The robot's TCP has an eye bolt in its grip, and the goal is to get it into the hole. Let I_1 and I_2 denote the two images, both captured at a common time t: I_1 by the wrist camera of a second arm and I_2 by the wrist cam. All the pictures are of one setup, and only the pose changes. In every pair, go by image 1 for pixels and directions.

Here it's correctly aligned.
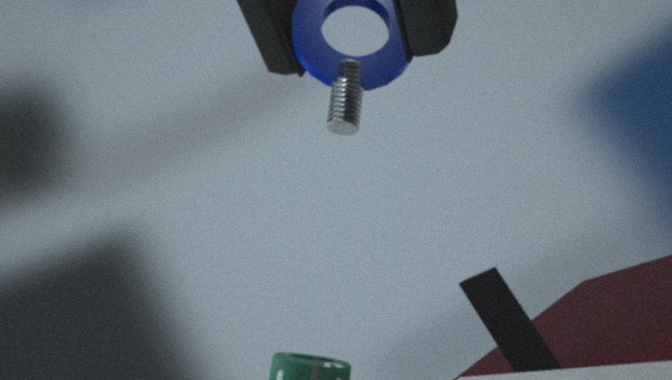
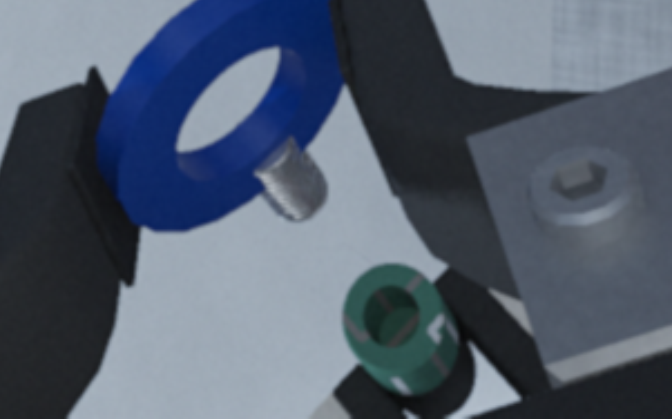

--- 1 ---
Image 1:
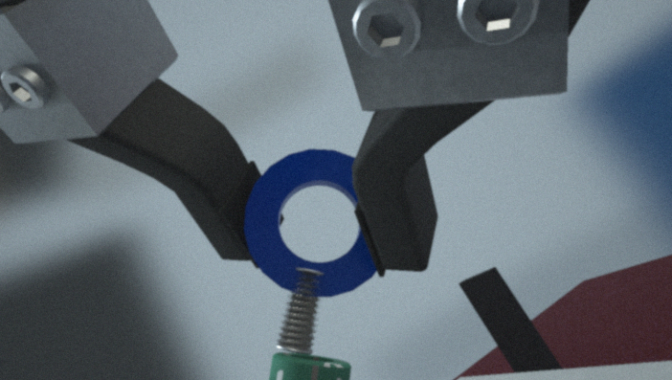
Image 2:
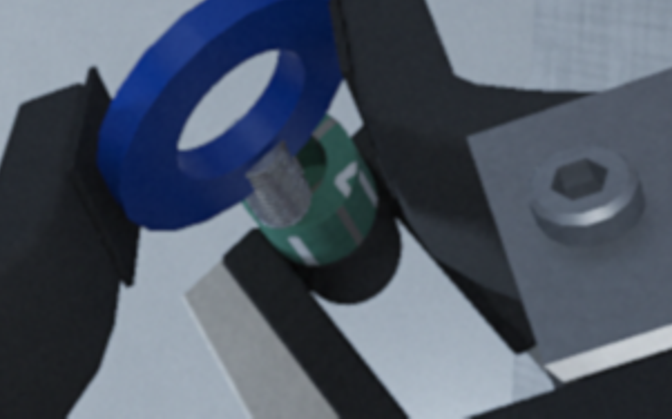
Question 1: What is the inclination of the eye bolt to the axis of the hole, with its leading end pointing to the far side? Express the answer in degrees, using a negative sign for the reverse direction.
2

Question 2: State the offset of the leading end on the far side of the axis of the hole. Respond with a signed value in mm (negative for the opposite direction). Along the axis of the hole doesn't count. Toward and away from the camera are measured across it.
-2.1

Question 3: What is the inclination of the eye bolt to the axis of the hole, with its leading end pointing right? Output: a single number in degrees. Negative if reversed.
-4

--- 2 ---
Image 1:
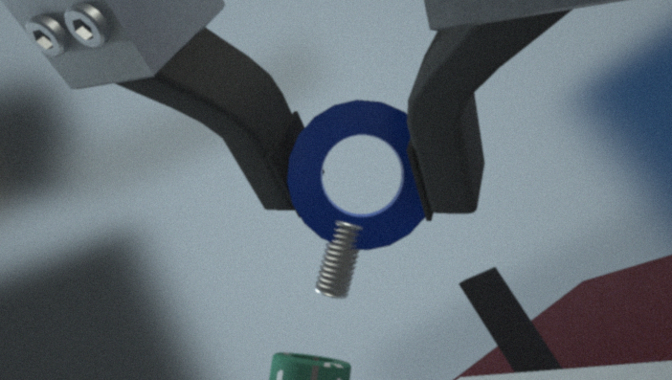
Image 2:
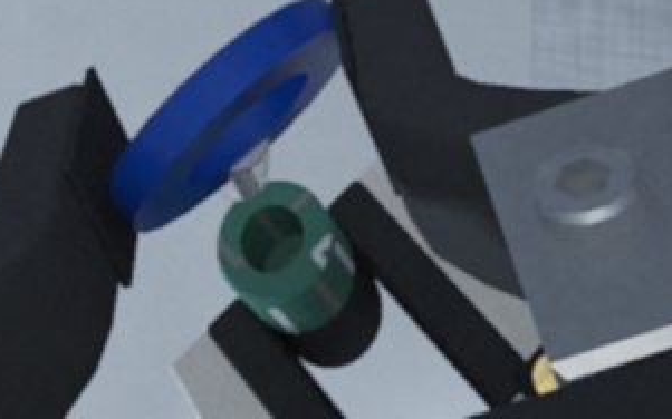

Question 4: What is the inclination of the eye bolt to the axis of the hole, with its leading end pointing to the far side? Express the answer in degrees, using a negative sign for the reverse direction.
20

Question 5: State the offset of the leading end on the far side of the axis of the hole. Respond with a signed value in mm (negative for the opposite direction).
2.2

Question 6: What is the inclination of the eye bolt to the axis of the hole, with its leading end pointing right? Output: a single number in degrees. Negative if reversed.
-7

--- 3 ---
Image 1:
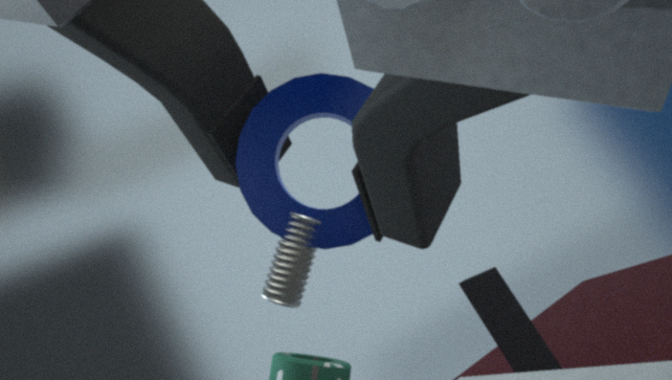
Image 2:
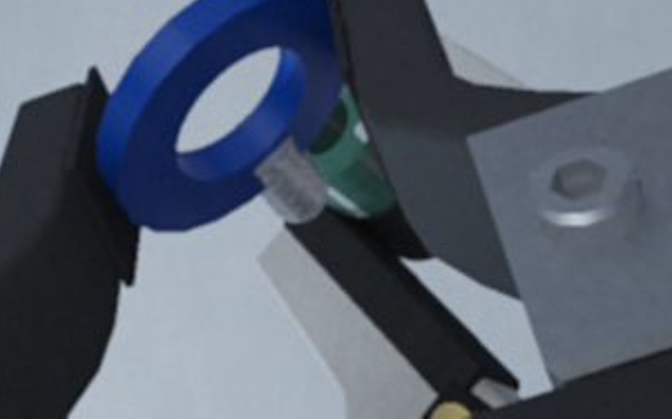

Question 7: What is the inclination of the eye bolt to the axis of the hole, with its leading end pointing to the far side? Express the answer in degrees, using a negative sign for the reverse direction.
14

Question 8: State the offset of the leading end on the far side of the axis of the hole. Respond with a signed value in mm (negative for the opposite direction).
-10.3

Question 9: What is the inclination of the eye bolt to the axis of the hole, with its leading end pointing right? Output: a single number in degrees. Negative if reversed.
-9
